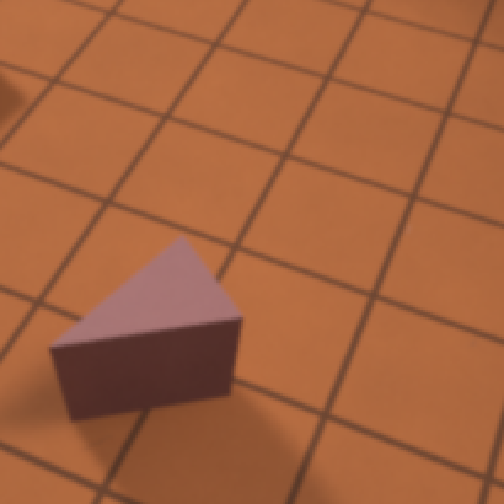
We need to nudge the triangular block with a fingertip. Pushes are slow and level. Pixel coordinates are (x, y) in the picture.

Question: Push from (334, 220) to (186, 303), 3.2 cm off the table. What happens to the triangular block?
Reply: It slides along with almost no turn.
